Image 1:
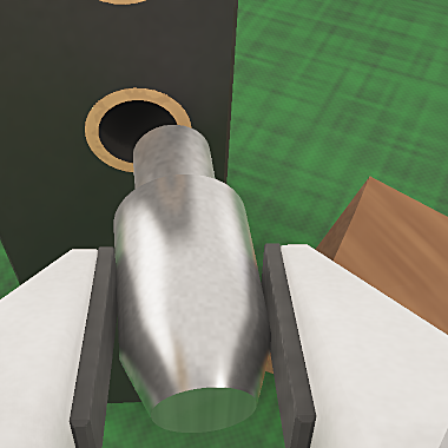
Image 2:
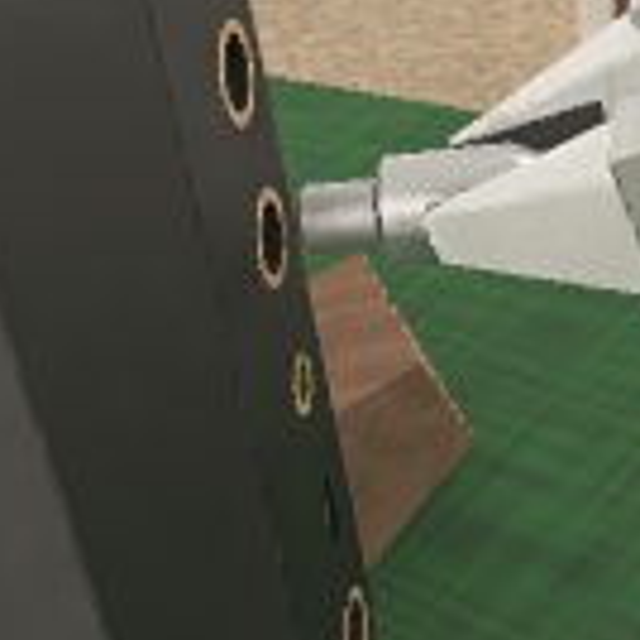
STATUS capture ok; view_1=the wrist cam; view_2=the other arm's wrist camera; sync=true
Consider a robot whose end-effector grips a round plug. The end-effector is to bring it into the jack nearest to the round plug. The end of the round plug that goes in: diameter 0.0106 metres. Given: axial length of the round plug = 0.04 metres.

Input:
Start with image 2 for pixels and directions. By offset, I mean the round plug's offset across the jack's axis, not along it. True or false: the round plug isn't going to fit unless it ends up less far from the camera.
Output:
True

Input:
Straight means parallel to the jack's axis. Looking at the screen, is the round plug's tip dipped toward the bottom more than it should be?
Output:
Yes

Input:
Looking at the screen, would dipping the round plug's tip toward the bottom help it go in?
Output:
No

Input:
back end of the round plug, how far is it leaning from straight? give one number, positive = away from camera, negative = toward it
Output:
+2°

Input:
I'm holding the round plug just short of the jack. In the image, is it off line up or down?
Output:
up

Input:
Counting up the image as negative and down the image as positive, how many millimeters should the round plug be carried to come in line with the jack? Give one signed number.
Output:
+2.0 mm
